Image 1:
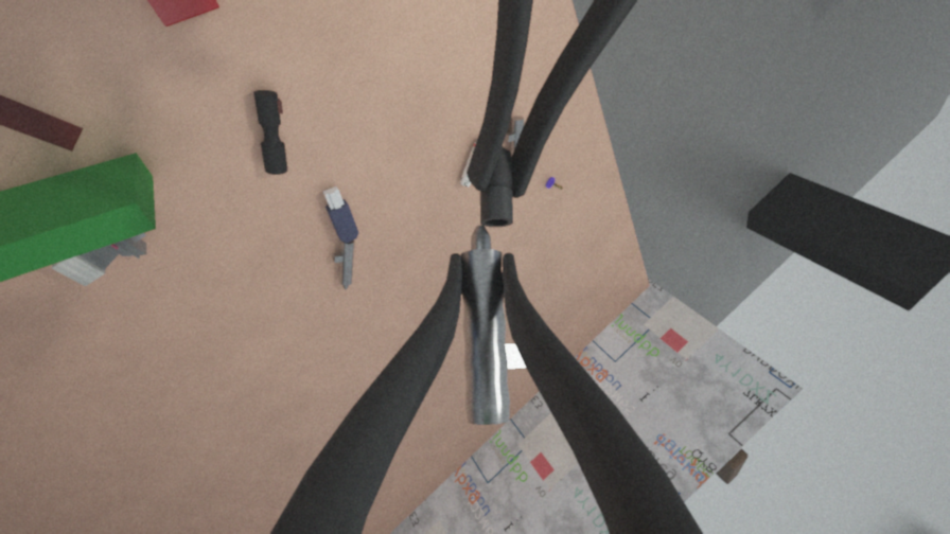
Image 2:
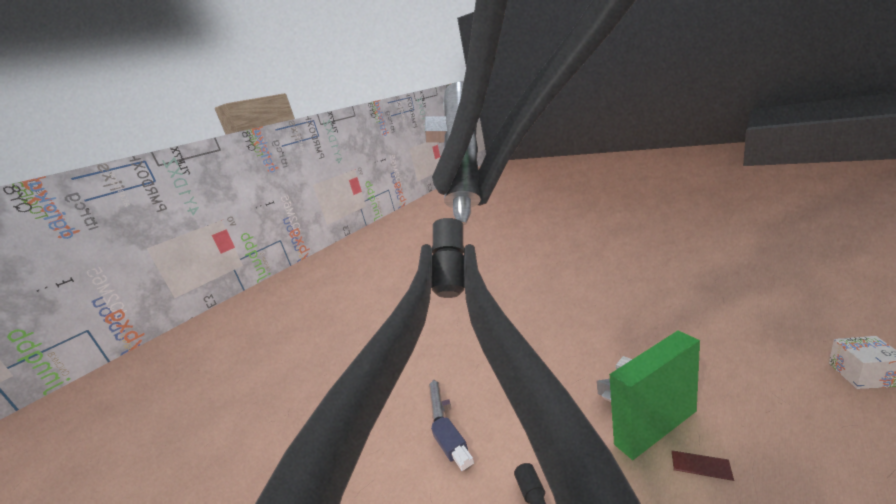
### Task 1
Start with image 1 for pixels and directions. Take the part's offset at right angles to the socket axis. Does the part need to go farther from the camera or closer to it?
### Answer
Farther from the camera, by 1 mm.
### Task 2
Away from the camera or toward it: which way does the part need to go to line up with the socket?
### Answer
away
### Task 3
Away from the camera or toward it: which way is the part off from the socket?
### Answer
toward
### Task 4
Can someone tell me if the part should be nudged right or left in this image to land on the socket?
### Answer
It should be nudged right.
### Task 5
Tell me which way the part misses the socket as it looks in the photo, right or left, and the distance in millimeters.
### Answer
Left, 5 millimeters
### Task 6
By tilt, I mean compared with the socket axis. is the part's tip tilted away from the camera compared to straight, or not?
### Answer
yes
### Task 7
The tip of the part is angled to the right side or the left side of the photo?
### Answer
It is angled to the left side.
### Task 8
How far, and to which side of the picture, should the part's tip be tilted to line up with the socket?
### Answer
2° to the right
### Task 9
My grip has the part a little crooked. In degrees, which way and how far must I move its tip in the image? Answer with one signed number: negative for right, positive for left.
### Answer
-2°
